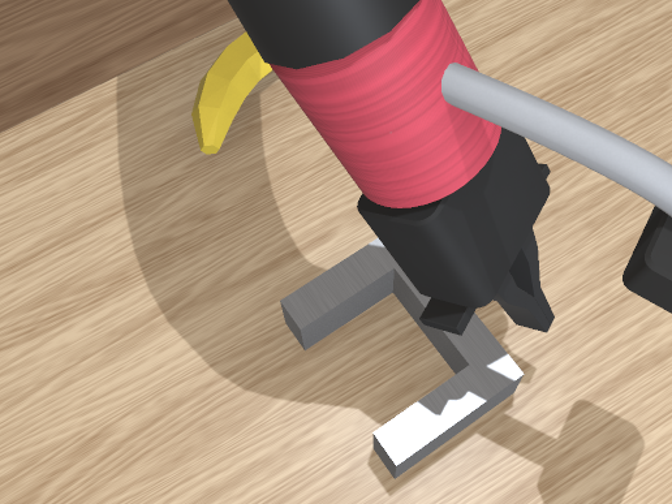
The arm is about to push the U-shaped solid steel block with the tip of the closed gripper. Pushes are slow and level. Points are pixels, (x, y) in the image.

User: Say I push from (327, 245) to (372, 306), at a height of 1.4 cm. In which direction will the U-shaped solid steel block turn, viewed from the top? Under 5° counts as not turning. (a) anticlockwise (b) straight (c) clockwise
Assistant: b
